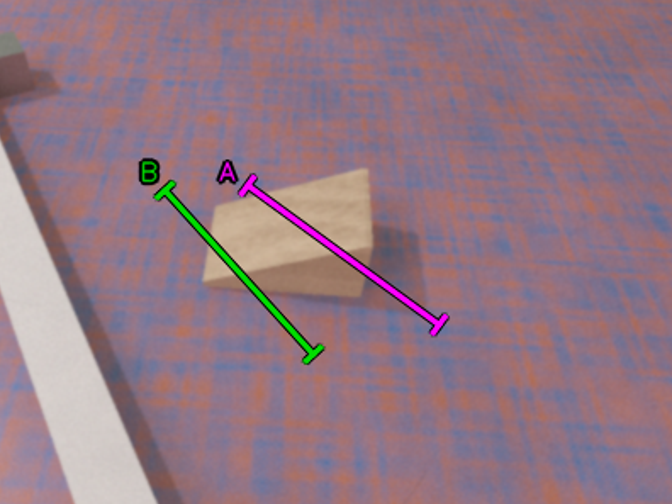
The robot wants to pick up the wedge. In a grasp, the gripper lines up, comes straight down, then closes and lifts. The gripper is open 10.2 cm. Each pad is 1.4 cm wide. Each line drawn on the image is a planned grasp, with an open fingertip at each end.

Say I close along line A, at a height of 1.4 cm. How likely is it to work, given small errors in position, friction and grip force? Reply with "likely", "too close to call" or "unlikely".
unlikely
